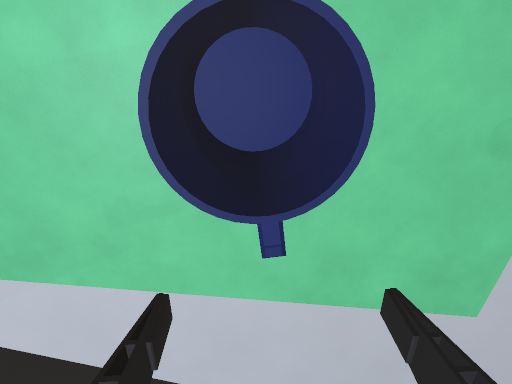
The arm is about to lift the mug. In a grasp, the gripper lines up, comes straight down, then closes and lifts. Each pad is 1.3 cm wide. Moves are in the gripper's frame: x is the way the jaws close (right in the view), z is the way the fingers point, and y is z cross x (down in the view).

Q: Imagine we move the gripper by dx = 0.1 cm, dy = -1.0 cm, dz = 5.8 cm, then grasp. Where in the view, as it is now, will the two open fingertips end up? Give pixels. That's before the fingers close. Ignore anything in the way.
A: [194, 214] and [344, 211]

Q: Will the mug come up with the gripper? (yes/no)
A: yes

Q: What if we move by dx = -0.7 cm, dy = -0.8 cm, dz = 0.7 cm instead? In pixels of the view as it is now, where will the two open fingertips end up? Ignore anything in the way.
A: [156, 278] and [361, 274]

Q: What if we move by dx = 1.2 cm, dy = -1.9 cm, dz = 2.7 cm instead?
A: [207, 228] and [391, 225]

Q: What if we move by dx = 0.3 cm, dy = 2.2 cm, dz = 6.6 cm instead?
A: [204, 253] and [337, 250]
